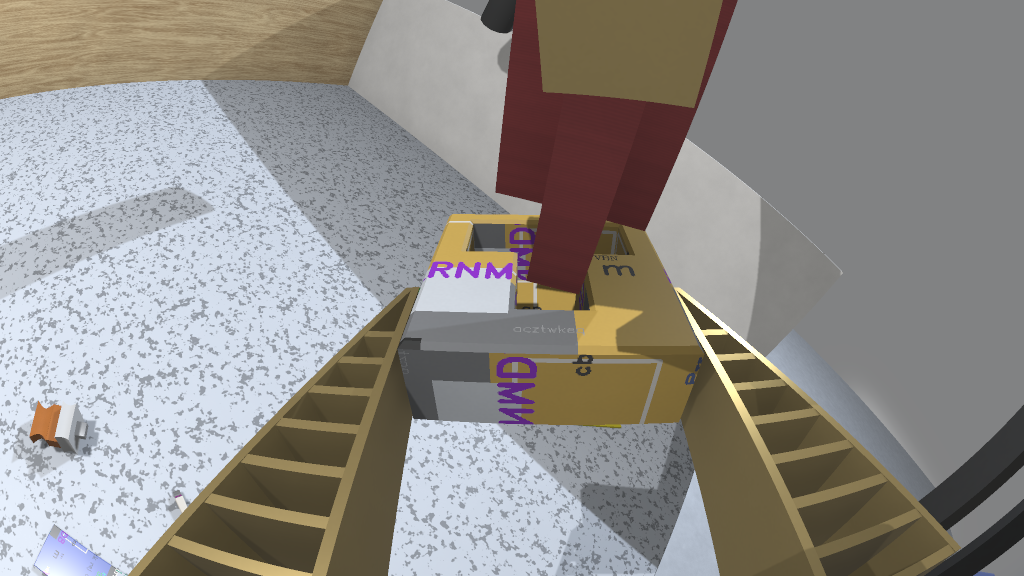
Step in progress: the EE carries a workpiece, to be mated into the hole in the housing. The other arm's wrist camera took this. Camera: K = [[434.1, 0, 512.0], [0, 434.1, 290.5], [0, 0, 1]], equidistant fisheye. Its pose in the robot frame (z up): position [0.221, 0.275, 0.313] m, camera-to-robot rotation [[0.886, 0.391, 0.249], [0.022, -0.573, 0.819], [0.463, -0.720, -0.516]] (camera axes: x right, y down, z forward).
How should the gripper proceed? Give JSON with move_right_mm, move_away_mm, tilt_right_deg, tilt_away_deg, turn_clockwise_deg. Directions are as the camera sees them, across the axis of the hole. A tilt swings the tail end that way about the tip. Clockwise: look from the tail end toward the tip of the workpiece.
{"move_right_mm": -4.0, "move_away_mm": 1.6, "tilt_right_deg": -8, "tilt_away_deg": 19, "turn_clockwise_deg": -11}
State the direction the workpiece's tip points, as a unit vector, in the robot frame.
[0.34, 0.31, -0.89]
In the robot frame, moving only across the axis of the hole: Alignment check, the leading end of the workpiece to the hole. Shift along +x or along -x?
-x
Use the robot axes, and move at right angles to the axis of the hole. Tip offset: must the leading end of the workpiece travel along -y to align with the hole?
no
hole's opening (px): (549, 257)
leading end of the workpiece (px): (567, 226)
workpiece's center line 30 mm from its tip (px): (595, 118)
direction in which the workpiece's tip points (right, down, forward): [-0.10, 0.60, 0.80]
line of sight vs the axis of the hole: 61°
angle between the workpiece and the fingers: 24°
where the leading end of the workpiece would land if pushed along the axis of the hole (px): (564, 261)
